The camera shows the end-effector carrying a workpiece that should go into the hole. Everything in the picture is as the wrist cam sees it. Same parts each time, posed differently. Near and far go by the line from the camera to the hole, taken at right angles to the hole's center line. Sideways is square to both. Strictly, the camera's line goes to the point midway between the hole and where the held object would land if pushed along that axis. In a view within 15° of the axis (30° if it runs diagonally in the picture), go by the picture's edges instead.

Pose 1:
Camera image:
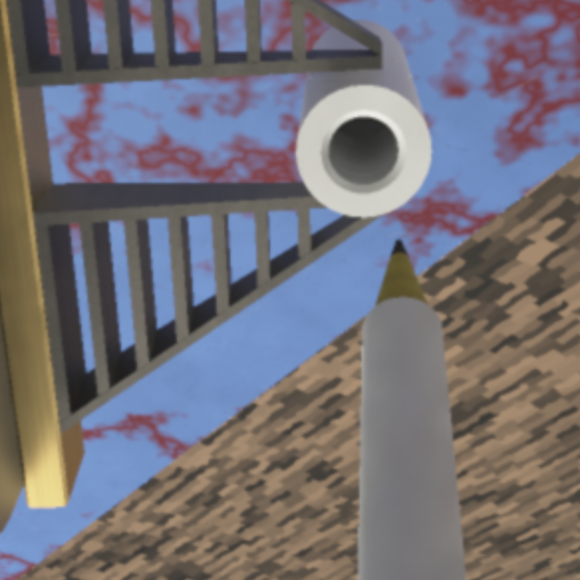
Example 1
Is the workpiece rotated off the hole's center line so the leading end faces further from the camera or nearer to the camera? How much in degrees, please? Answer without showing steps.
nearer, 8.9 degrees
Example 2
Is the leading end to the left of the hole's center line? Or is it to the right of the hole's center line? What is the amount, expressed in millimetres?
right, 2.9 mm
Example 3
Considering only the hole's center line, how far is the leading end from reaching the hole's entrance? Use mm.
Unclear when looking along the axis: about 5 to 20 mm. A look from the side would settle it.

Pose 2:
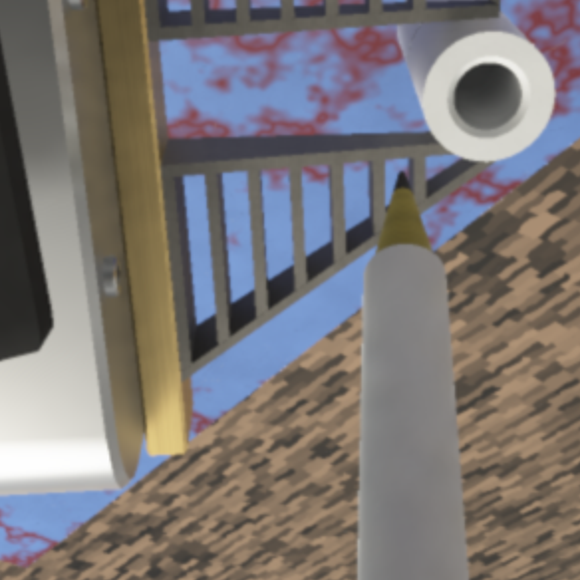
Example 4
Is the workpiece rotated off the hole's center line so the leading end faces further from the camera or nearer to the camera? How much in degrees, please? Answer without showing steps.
nearer, 13.2 degrees
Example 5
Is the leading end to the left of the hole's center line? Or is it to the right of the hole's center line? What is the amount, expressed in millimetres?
left, 12.4 mm
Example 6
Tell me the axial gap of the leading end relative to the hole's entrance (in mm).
17.9 mm

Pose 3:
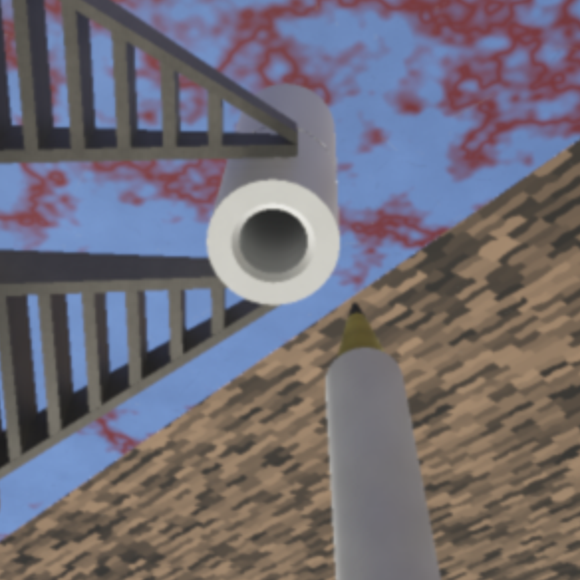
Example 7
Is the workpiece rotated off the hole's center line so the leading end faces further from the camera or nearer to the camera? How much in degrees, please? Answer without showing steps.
nearer, 1.4 degrees
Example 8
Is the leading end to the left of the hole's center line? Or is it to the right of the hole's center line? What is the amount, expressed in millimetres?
right, 9.9 mm
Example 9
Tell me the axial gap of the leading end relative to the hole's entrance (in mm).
5.9 mm

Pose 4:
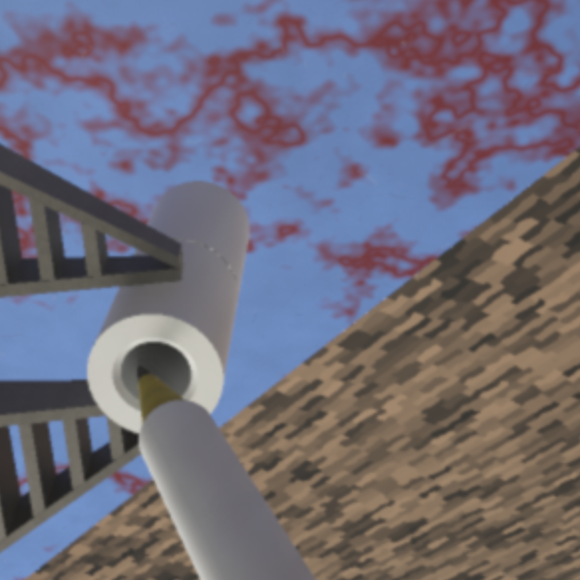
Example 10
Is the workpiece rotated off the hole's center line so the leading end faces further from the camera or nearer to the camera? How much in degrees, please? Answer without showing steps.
further, 10.4 degrees
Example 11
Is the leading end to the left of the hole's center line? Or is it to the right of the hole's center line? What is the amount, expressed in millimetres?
left, 1.9 mm
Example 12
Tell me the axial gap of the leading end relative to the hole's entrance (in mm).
0.7 mm

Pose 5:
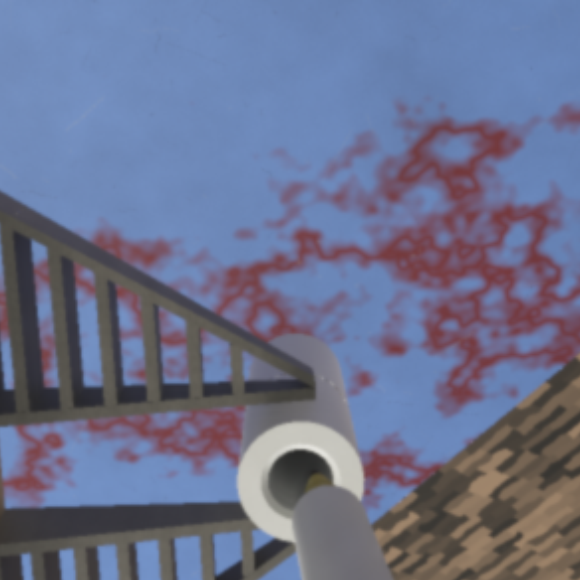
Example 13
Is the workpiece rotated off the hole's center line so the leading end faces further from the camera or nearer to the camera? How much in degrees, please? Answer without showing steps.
further, 3.2 degrees
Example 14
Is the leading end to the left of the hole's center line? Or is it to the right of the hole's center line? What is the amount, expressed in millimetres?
right, 1.8 mm
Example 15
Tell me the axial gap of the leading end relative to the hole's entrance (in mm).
4.2 mm

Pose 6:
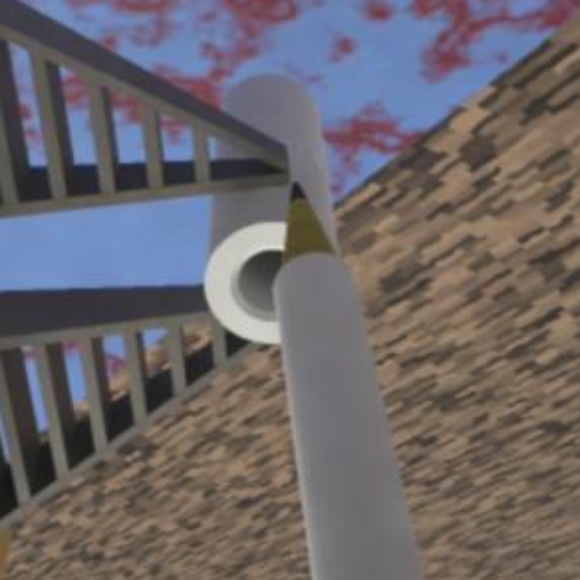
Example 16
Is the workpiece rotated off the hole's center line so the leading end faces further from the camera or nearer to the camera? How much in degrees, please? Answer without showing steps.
nearer, 8.0 degrees
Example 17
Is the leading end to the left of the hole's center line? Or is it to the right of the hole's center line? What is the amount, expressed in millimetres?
right, 3.1 mm
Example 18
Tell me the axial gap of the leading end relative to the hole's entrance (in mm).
0.2 mm

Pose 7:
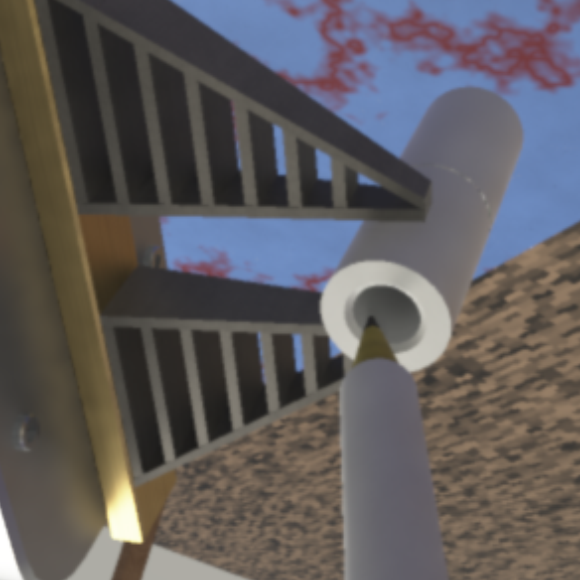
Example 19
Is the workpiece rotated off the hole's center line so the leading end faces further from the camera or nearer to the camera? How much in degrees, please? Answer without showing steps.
further, 16.4 degrees
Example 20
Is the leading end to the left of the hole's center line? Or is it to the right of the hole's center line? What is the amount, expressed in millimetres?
left, 1.5 mm
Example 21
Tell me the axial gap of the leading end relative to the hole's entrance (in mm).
1.6 mm

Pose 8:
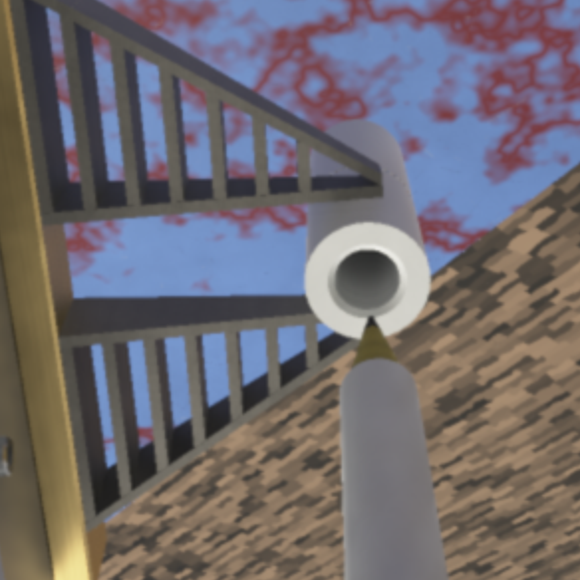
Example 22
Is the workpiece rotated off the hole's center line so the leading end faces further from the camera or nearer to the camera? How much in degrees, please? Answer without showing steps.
0.0 degrees
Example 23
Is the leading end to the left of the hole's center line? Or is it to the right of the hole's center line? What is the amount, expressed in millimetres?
0.0 mm
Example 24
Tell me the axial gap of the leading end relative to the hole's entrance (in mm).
11.4 mm
